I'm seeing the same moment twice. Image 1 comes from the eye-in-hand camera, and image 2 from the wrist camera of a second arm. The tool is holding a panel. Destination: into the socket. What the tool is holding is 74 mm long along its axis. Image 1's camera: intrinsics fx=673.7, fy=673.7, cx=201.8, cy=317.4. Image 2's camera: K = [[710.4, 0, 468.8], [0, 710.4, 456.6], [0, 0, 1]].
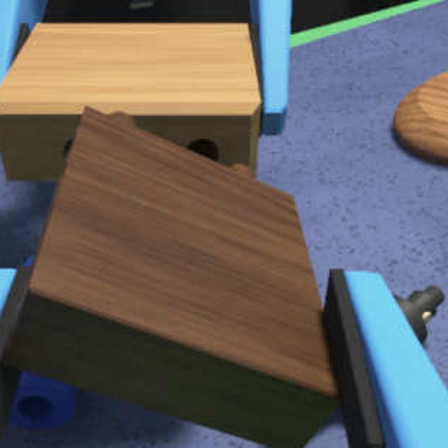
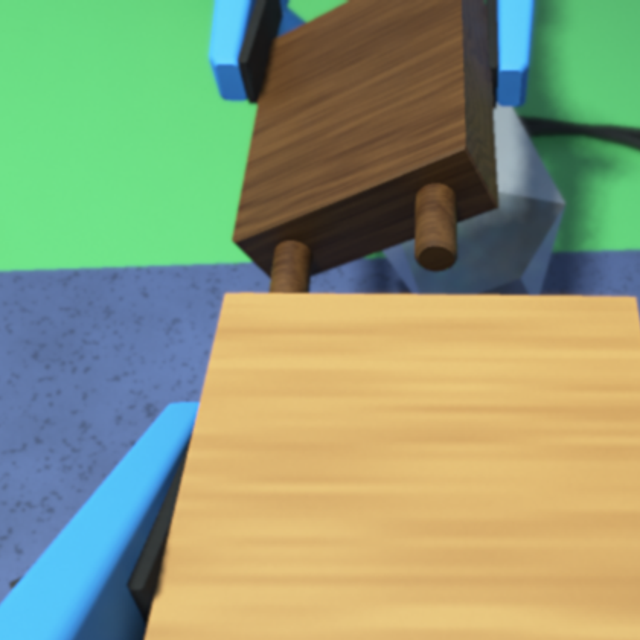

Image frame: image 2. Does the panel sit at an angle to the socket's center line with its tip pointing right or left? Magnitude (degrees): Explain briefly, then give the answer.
Tip at [358, 286]
50 mm back along its center line: [371, 95]
If it were straight, that would be at [377, 103]
The difference has a component of 6.0 px left
At about 5.08 px/mm, that's 6.0 / 5.08 = 1.2 mm
Its back end leans asin(1.2 / 50) = 1° that way, so its tip points right
Answer: 1° right

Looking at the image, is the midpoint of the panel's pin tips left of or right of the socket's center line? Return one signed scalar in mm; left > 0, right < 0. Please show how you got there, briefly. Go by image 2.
Tip at [358, 286], socket at [415, 336]
Gap along the axis ≈ 7.0 mm
Pushed straight in, it lands at [354, 318]
Its miss has a component of 61.9 px left
Scale that way ≈ 6.21 px/mm
Offset = 61.9 / 6.21 = 10.0 mm
Answer: 10.0

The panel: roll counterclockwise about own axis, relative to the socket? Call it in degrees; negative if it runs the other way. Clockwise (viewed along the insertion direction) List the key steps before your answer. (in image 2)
Across its tip, its midline runs from [271, 317] to [455, 252]
Matched to the socket, that would run from [250, 287] to [465, 286]
So it's rolled about 25° clockwise
Answer: -25

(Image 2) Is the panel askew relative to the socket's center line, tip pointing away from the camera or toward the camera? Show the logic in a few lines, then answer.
Tip at [358, 286]
50 mm back along its center line: [371, 95]
If it were straight, that would be at [377, 103]
The difference has a component of 7.1 px toward the camera
At about 4.68 px/mm, that's 7.1 / 4.68 = 1.5 mm
Its back end leans asin(1.5 / 50) = 2° that way, so its tip points away from the camera
Answer: away

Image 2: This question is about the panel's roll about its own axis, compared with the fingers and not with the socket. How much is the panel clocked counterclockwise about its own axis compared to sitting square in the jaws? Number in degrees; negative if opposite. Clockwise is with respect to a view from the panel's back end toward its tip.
-25

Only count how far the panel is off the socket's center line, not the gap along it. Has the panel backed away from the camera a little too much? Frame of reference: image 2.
No
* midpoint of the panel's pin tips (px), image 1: [180, 151]
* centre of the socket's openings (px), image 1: [141, 154]
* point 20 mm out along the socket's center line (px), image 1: [134, 197]
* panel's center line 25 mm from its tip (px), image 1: [179, 206]
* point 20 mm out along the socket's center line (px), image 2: [419, 250]
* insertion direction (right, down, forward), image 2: [0.00, 0.86, -0.51]
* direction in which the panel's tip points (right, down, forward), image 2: [0.02, 0.88, -0.48]
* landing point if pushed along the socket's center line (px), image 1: [181, 138]

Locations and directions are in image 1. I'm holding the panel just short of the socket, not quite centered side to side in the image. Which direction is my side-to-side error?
Rightward.

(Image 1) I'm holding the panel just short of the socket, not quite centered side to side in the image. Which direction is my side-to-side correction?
Leftward.
